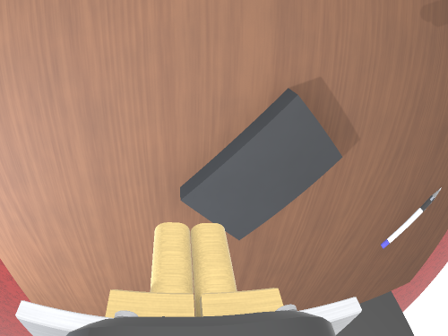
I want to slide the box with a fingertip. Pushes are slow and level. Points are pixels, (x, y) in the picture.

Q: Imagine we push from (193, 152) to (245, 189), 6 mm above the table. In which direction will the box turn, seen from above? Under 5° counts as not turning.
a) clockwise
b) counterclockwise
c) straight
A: b
